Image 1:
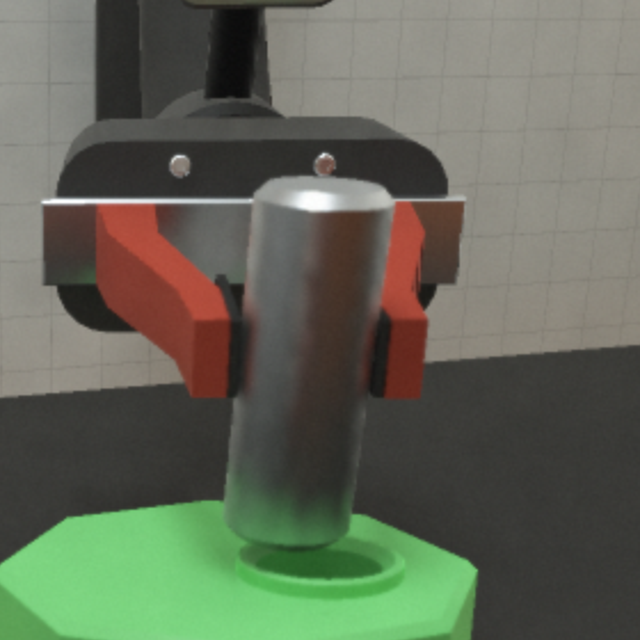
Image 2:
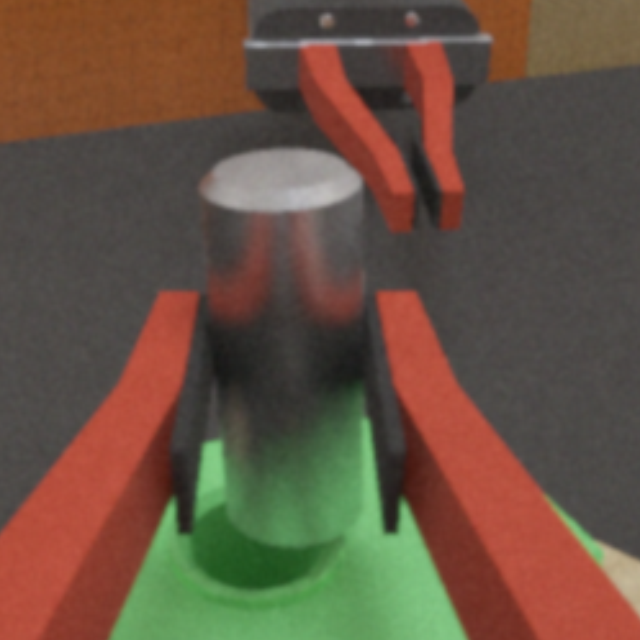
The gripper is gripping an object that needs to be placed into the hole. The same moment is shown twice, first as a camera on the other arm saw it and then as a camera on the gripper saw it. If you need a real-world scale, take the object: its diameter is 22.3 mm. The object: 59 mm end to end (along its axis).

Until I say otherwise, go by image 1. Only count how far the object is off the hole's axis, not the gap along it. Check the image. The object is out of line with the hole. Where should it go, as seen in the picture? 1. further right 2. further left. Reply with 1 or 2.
1

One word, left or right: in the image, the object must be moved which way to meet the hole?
right

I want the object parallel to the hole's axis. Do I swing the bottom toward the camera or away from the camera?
toward

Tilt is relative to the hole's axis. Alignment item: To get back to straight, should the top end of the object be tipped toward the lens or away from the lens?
The top end should be tipped 5° away from the lens.

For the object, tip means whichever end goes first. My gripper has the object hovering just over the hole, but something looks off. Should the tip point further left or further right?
Further right.

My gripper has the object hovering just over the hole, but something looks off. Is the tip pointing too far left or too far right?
Too far left.

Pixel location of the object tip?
[284, 531]

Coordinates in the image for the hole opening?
[319, 556]

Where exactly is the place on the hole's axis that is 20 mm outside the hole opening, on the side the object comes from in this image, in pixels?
[326, 446]

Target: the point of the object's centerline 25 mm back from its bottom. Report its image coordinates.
[300, 395]

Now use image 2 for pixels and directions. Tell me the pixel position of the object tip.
[295, 511]

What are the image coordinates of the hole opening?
[255, 532]

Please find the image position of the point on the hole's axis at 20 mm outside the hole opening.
[254, 443]

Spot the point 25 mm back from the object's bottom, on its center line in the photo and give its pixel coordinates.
[289, 384]

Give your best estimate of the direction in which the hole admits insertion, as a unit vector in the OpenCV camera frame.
[-0.01, 0.94, 0.35]

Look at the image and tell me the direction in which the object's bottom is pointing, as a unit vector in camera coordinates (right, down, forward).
[0.04, 0.96, 0.26]

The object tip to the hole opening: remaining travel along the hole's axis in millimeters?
4.7 mm

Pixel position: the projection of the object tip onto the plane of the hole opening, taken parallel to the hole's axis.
[295, 531]

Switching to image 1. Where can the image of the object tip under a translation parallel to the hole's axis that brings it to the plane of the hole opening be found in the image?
[283, 556]
